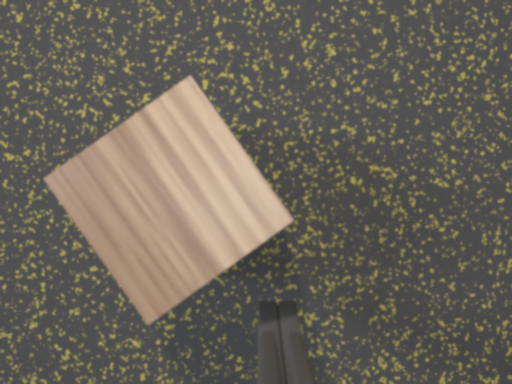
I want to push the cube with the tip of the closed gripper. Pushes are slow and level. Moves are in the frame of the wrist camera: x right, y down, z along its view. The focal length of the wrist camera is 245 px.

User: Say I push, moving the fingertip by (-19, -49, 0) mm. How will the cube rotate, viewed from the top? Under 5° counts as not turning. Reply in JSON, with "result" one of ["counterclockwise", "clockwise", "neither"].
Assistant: {"result": "counterclockwise"}
